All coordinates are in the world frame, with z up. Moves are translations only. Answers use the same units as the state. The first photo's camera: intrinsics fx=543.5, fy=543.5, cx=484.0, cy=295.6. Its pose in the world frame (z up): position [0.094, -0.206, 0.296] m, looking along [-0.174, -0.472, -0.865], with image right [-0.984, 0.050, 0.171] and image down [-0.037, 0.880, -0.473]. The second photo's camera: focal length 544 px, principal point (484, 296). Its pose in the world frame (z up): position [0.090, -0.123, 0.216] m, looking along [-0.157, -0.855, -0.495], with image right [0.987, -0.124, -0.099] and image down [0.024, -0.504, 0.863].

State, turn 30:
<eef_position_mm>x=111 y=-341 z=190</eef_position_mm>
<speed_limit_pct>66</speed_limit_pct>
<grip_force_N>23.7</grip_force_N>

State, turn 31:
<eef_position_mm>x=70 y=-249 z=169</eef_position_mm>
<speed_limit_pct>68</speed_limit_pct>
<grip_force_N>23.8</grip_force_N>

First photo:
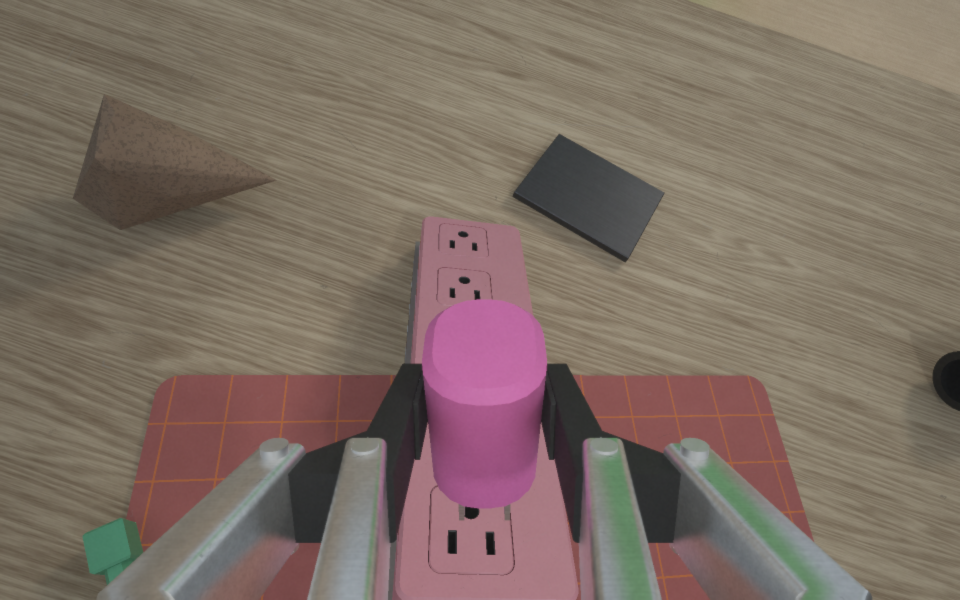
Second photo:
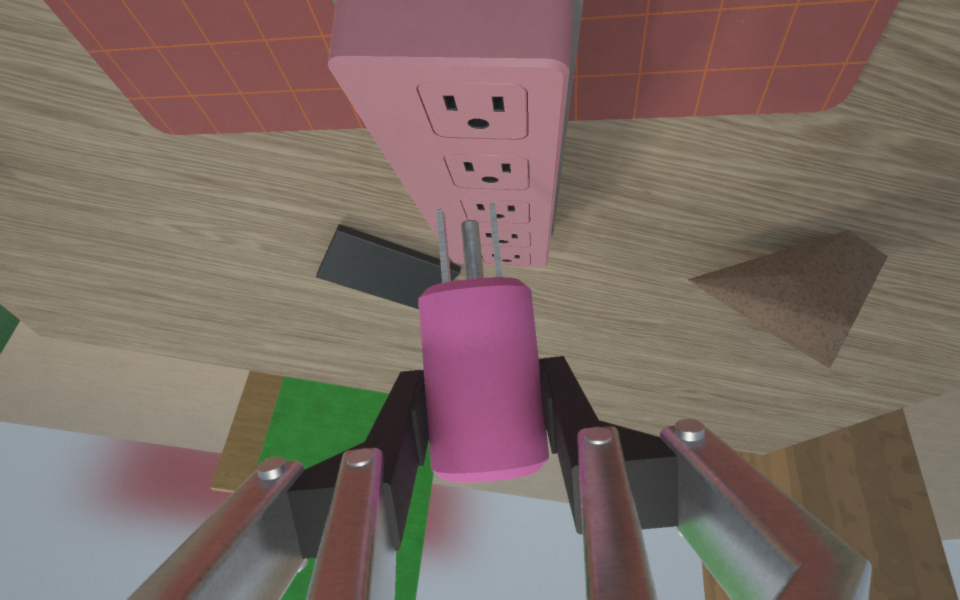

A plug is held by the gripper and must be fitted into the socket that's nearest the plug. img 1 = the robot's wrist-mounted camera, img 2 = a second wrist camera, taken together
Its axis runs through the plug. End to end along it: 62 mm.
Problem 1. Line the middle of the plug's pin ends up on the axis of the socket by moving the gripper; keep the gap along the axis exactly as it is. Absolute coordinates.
x=69 y=-254 z=167
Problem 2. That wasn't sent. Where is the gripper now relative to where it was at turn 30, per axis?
x=-41 y=92 z=-21
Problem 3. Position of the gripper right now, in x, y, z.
x=70 y=-249 z=169
